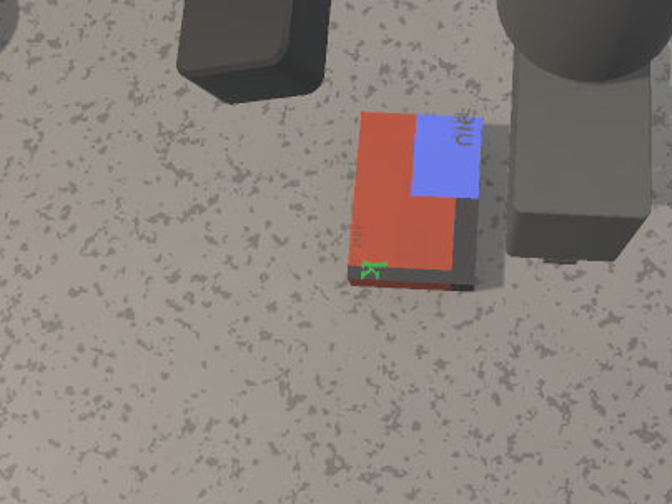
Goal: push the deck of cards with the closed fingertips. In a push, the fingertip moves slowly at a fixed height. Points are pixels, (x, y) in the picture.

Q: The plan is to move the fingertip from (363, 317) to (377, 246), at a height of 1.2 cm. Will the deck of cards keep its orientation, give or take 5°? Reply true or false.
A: false

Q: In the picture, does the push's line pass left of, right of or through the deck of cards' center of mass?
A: Left of it

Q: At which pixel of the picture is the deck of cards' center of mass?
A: (417, 201)
